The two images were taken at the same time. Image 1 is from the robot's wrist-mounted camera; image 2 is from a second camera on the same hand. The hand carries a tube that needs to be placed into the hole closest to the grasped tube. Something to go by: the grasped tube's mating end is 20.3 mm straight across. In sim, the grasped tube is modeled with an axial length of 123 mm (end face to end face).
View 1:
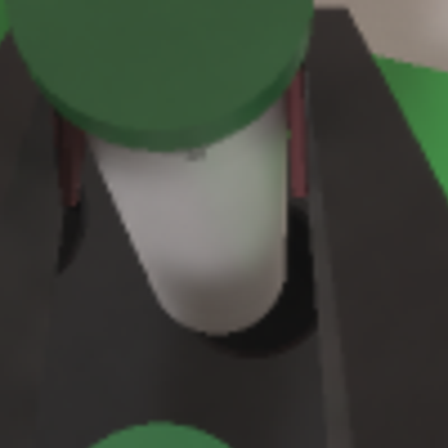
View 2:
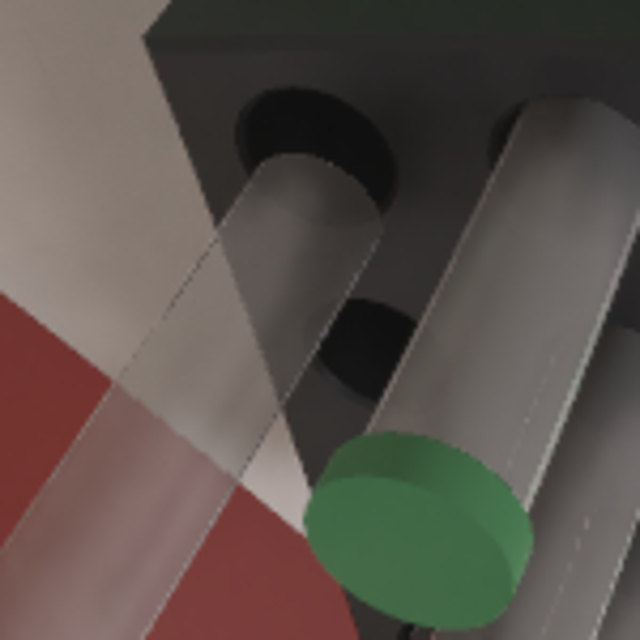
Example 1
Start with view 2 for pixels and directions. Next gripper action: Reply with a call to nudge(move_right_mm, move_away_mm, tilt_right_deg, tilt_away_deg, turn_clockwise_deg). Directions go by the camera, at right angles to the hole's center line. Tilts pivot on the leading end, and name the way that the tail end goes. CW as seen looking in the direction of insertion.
nudge(-3.8, -3.7, 1, -2, 0)
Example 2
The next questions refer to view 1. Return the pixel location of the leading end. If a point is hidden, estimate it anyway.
(217, 268)
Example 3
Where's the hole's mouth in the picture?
(252, 276)
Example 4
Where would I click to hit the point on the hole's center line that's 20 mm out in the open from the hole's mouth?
(251, 256)
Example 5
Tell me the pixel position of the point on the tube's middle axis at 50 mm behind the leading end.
(202, 193)
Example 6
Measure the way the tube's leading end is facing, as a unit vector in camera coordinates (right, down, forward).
[0.08, 0.22, 0.97]
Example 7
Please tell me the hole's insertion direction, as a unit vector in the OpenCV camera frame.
[0.07, 0.19, 0.98]
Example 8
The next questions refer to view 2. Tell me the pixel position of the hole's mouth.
(315, 158)
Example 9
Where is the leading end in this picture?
(318, 205)
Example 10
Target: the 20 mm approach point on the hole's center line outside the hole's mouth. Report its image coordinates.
(262, 245)
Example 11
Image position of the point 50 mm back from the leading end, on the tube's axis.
(162, 452)
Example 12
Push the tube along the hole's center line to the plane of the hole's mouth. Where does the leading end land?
(328, 187)
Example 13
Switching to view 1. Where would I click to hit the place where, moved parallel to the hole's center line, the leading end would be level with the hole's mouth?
(218, 271)
